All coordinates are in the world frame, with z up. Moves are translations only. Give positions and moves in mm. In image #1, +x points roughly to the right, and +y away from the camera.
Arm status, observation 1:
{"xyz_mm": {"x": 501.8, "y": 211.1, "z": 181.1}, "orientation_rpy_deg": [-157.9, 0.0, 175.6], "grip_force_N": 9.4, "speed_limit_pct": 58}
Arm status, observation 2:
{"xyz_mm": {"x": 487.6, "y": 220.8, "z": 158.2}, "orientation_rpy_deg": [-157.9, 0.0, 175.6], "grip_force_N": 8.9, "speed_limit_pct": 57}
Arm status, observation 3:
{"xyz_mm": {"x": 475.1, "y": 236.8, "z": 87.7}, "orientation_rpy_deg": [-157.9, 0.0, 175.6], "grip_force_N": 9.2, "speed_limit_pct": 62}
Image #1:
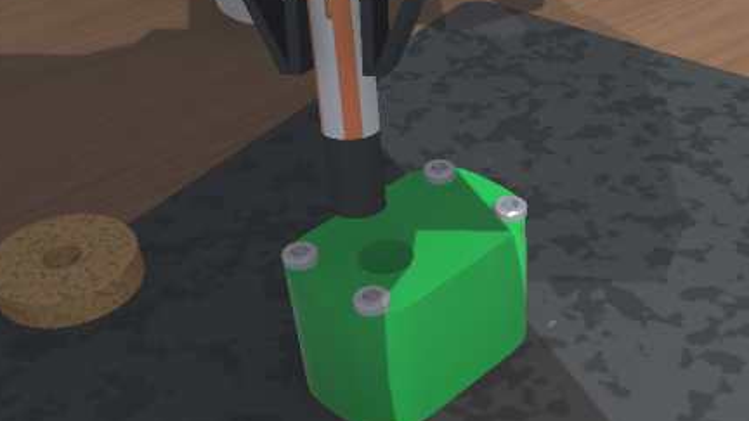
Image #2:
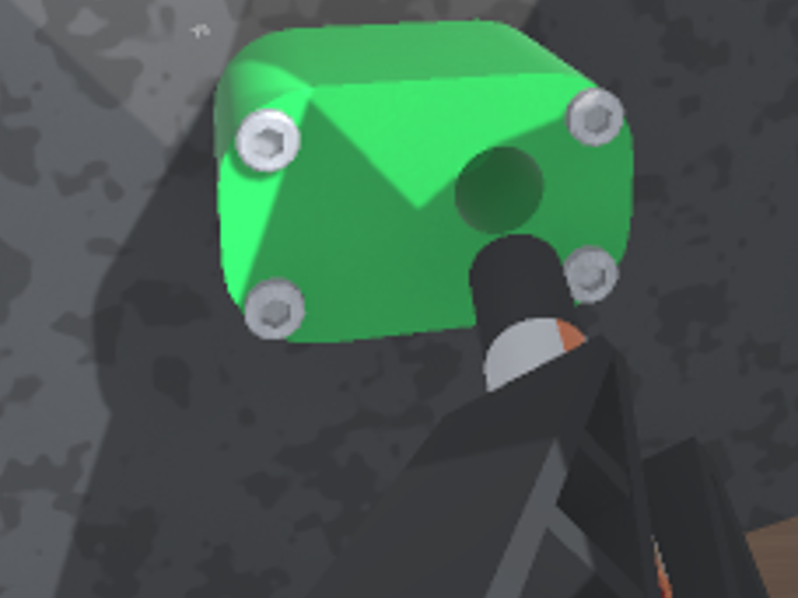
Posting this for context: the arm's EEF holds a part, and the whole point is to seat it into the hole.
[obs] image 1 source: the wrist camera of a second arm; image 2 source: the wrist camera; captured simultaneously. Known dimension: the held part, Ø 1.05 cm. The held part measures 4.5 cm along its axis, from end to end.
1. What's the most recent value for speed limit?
62%
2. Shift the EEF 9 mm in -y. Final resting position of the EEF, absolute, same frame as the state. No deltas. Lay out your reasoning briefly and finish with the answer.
Now at {"x": 475.1, "y": 236.8, "z": 87.7}
Move by {"x": 0.0, "y": -9.0, "z": 0.0}
x: 475.1 + 0.0 = 475.1
y: 236.8 - 9.0 = 227.8
z: 87.7 + 0.0 = 87.7
=> {"x": 475.1, "y": 227.8, "z": 87.7}
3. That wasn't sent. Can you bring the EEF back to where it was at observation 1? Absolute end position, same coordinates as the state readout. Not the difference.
{"x": 501.8, "y": 211.1, "z": 181.1}
